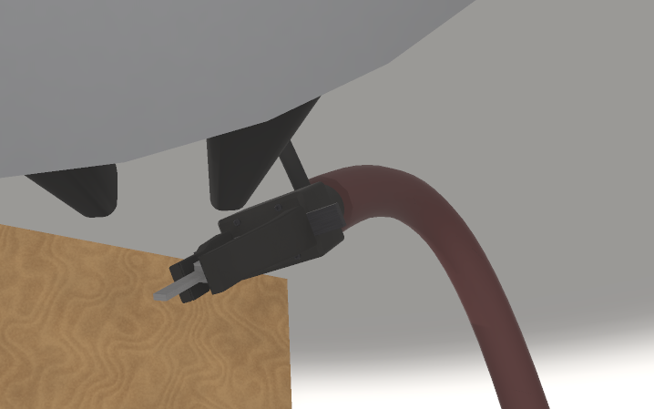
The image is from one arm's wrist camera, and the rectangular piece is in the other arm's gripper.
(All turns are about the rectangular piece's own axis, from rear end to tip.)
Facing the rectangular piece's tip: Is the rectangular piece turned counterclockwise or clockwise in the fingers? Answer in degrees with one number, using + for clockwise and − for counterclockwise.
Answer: 18
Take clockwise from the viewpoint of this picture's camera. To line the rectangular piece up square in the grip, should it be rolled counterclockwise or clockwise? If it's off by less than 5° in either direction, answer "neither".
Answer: counterclockwise
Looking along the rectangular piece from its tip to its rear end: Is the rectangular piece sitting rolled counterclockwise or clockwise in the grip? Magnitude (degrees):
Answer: 18° clockwise
